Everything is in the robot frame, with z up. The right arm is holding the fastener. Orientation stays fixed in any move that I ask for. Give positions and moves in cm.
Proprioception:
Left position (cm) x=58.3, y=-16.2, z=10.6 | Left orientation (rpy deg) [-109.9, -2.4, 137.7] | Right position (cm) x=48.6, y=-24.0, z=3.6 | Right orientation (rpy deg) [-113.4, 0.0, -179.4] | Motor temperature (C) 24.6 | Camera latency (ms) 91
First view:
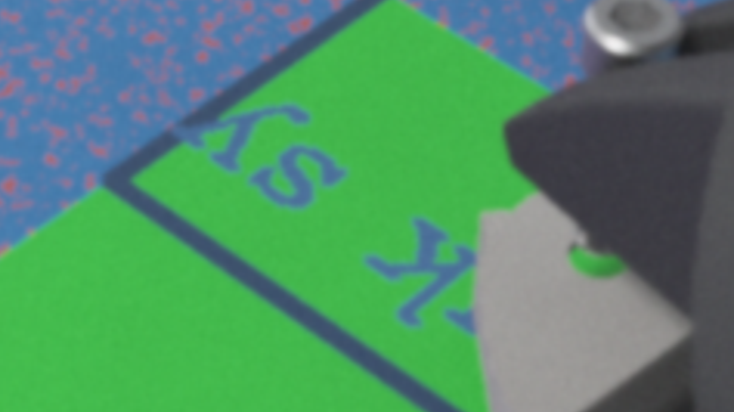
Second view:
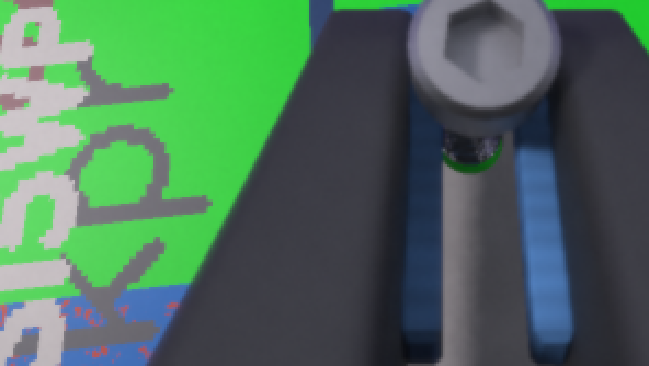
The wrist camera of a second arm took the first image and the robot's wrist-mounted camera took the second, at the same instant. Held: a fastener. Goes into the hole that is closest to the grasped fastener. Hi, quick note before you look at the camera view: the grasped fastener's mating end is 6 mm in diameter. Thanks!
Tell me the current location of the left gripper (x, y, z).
x=58.3, y=-16.2, z=10.6
